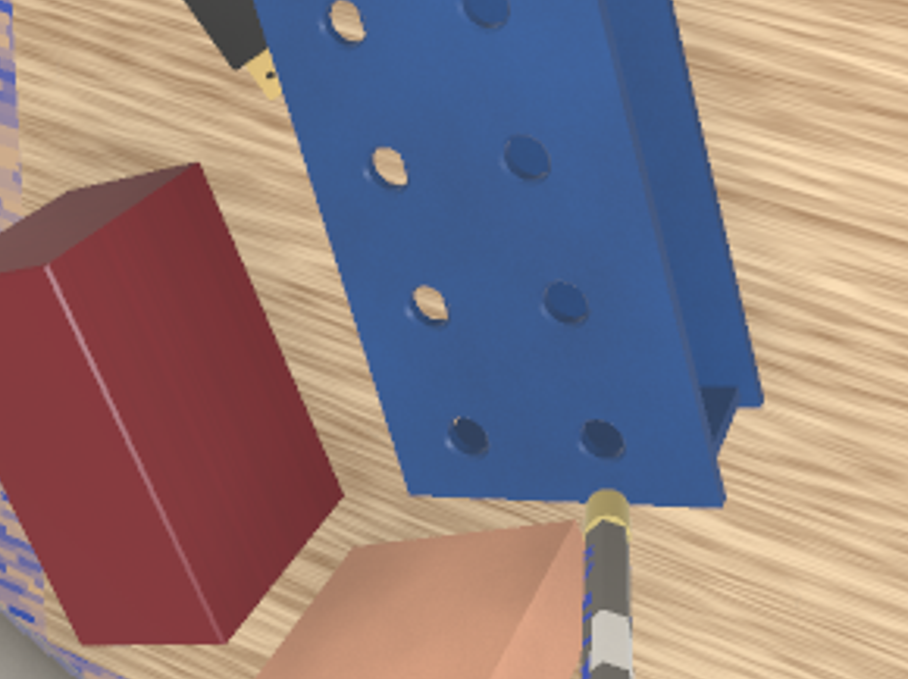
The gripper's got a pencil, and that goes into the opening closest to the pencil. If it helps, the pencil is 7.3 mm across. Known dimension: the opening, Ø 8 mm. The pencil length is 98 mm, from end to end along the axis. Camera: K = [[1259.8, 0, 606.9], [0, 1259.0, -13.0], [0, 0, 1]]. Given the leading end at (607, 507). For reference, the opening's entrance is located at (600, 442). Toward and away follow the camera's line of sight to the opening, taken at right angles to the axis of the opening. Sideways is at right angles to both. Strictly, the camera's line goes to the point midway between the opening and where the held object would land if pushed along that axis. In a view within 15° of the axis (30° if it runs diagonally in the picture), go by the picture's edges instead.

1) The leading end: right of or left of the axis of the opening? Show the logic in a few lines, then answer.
Leading end at (607, 507), opening at (600, 442)
Gap along the axis ≈ 11.2 mm
Pushed straight in, it lands at (629, 463)
Its miss has a component of 36.0 px right
Scale that way ≈ 5.9 px/mm
Offset = 36.0 / 5.9 = 6.1 mm
Answer: right

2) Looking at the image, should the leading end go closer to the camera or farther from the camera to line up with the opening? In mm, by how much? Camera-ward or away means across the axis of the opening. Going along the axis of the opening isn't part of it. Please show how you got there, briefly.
Leading end at (607, 507), opening at (600, 442)
Gap along the axis ≈ 11.2 mm
Pushed straight in, it lands at (629, 463)
Its miss has a component of 2.9 px farther from the camera
Scale that way ≈ 4.43 px/mm
Offset = 2.9 / 4.43 = 0.7 mm
Answer: closer, 0.7 mm

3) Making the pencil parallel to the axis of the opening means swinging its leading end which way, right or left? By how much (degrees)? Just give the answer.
right, 14 degrees

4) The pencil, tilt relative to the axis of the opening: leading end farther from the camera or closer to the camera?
farther
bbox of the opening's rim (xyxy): [578, 422, 621, 461]
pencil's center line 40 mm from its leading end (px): (607, 668)
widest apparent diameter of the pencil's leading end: 32 px
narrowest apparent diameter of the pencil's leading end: 30 px
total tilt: 23 degrees
